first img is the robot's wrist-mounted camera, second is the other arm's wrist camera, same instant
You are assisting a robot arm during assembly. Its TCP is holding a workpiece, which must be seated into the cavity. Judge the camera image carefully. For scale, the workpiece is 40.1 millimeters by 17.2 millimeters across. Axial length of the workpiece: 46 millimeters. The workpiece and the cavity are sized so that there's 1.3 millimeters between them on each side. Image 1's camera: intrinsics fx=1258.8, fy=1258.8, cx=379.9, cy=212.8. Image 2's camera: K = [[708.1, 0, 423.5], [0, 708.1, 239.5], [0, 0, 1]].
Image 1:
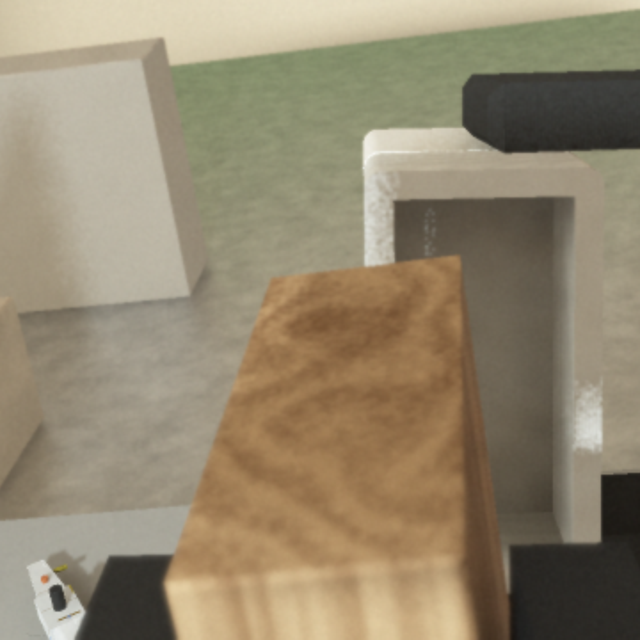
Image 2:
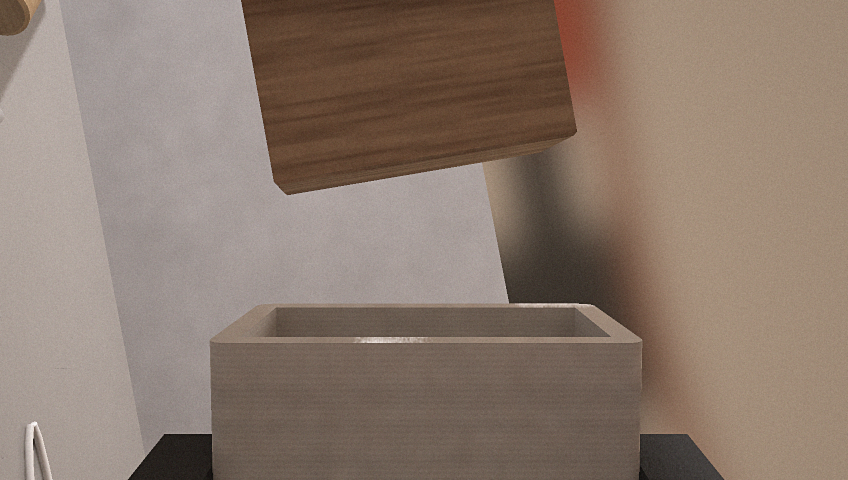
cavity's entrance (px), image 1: (485, 388)
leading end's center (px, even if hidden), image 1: (397, 458)
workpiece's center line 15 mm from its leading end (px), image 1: (390, 551)
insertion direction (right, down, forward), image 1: [-0.01, -0.17, 0.99]
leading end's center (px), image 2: (422, 167)
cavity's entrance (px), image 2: (425, 320)
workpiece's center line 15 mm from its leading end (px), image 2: (403, 62)
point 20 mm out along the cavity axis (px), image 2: (425, 164)
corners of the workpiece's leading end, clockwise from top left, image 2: (278, 185), (573, 135), (539, 152), (287, 195)
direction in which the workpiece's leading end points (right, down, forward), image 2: [0.18, 0.98, 0.00]
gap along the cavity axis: 19.9 mm
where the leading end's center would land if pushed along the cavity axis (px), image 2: (422, 306)
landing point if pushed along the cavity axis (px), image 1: (392, 394)

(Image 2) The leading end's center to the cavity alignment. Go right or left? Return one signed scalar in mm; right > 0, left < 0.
0.5

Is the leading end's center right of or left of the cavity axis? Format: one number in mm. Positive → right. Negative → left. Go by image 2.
-0.5

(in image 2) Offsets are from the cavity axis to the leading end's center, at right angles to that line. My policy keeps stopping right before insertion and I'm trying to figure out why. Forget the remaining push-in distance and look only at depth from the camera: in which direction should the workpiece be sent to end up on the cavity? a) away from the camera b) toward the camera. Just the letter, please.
b

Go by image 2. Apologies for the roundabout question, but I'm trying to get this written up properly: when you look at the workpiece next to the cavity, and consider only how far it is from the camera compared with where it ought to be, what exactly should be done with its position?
Move it closer to the camera

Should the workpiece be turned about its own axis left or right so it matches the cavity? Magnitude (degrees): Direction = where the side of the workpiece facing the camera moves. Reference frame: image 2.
left, 7°

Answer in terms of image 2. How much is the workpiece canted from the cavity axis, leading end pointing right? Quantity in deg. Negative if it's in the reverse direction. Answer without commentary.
10

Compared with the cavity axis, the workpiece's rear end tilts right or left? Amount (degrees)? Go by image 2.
left, 10°

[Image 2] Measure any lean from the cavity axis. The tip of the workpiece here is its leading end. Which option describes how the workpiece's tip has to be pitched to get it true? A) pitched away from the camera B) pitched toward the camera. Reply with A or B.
A
